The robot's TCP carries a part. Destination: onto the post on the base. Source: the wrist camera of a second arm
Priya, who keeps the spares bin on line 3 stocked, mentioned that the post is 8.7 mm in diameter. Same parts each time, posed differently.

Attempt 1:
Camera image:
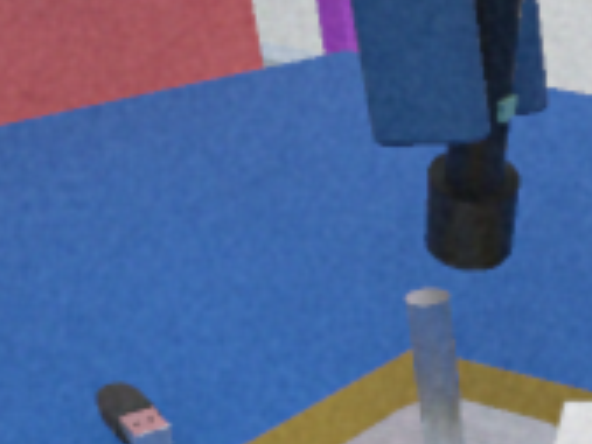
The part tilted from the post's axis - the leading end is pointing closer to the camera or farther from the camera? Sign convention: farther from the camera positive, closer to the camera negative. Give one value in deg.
+20
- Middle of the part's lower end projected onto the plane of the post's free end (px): [470, 259]

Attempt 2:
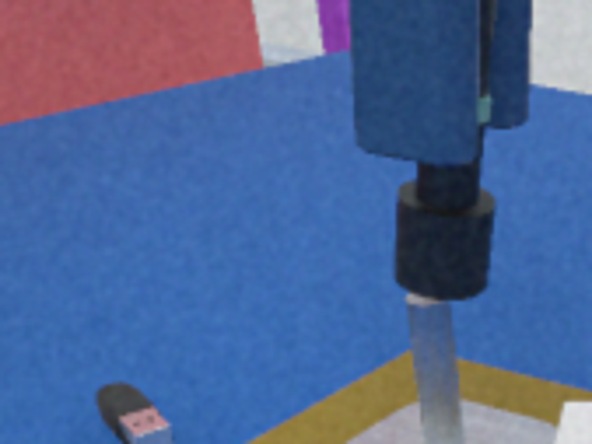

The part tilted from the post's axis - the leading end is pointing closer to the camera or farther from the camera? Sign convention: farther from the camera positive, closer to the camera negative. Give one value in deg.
+6
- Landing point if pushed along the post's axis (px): [442, 297]

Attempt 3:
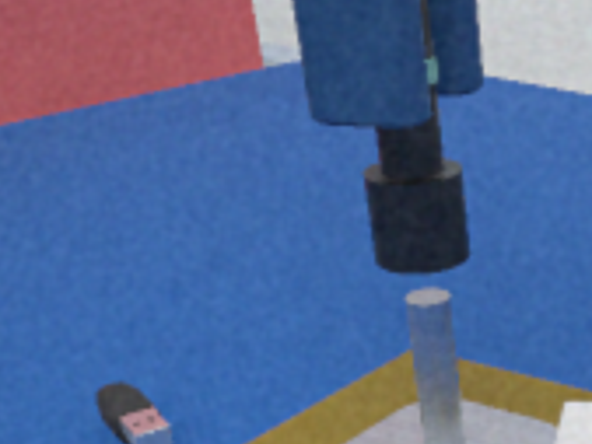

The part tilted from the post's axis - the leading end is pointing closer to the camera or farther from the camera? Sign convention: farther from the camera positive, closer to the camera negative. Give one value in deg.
0
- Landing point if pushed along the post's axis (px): [427, 296]

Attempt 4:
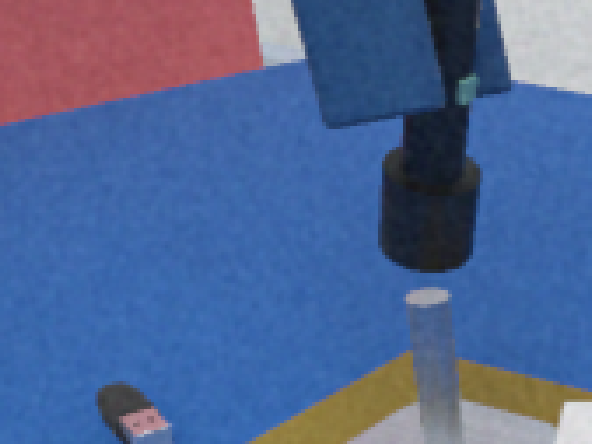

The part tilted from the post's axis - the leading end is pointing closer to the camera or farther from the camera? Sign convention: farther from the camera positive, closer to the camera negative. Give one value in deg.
+15
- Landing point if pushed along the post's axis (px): [431, 290]

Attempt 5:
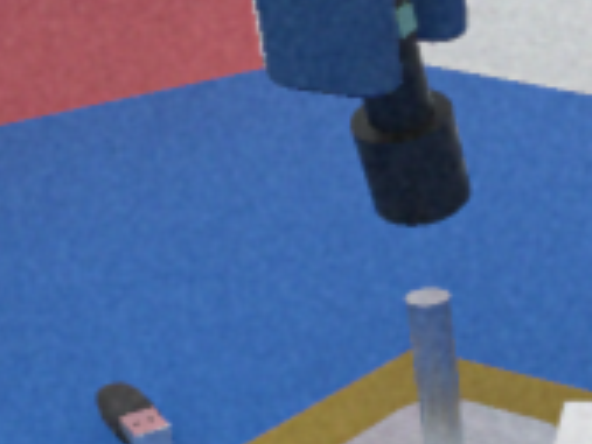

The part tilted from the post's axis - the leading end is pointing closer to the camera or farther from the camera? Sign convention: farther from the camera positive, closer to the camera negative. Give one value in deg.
+15
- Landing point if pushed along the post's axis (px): [435, 303]
